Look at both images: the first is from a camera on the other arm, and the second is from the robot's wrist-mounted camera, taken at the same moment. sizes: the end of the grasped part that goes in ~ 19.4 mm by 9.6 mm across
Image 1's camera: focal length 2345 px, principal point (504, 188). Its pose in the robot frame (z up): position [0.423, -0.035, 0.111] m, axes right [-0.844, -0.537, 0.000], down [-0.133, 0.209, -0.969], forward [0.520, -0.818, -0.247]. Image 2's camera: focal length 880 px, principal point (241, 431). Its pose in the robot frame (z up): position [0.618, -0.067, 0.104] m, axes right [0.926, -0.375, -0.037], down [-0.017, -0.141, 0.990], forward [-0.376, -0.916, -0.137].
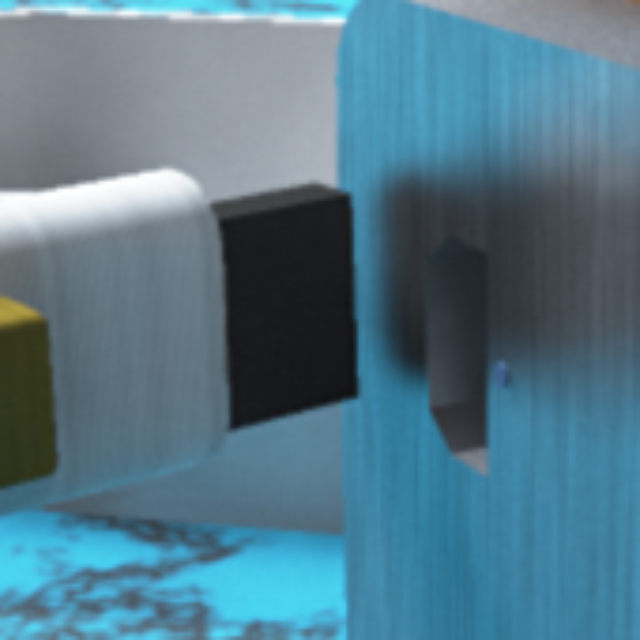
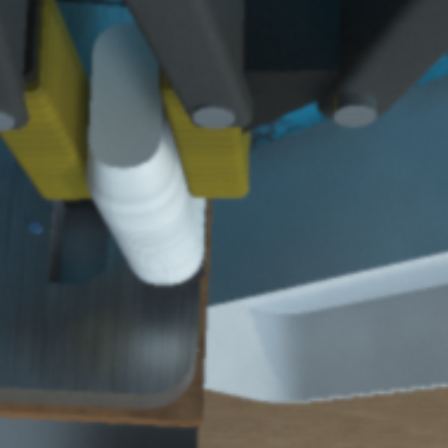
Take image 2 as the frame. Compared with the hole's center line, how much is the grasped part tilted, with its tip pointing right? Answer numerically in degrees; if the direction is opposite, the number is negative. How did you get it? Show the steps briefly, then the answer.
Tip at (179, 240)
30 mm back along its center line: (152, 165)
If it were straight, that would be at (180, 168)
The difference has a component of 26.9 px left
At about 6.9 px/mm, that's 26.9 / 6.9 = 3.9 mm
Its rear end leans asin(3.9 / 30) = 7° that way, so its tip points right
Answer: +7
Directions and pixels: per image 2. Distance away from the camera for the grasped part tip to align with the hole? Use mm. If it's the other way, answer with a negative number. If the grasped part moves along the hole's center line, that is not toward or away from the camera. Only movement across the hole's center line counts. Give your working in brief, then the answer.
Image 2: tip at (179, 240), hole at (80, 231)
Image 1: tip at (327, 285), hole at (456, 349)
Let g be the gap along the axis, d the offset away from image 2's camera, and s the offset to the right in image 2
s ≈ 17.3 mm
In image 2 it looks -5.8 mm out along the axis: 0.36 g + 0.92 d - 0.13 s = -5.8
In image 1 it looks 10.7 mm out along the axis: 0.88 g + 0.08 d + 0.47 s = 10.7
Solving: g = 3.4 mm, d = -5.2 mm
Answer: +5.2
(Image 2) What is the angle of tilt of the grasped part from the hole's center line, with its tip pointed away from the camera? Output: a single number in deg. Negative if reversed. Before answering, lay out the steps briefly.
Tip at (179, 240)
30 mm back along its center line: (152, 165)
If it were straight, that would be at (180, 168)
The difference has a component of 6.2 px away from the camera
At about 6.56 px/mm, that's 6.2 / 6.56 = 0.9 mm
Its rear end leans asin(0.9 / 30) = 2° that way, so its tip points towards the camera
Answer: -2
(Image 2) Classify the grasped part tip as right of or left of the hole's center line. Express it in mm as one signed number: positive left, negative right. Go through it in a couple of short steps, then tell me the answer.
Tip at (179, 240), hole at (80, 231)
Gap along the axis ≈ 3.4 mm
Pushed straight in, it lands at (178, 246)
Its miss has a component of 95.5 px right
Scale that way ≈ 5.53 px/mm
Offset = 95.5 / 5.53 = 17.3 mm
Answer: -17.3
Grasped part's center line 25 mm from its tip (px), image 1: (87, 339)
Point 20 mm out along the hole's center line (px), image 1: (247, 389)
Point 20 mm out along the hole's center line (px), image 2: (66, 186)
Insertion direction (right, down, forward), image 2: [-0.08, 0.13, 0.99]
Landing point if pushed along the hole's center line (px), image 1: (360, 279)
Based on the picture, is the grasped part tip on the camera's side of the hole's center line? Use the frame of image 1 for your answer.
No
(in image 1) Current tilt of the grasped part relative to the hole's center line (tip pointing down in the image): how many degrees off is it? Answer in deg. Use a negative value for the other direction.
-3
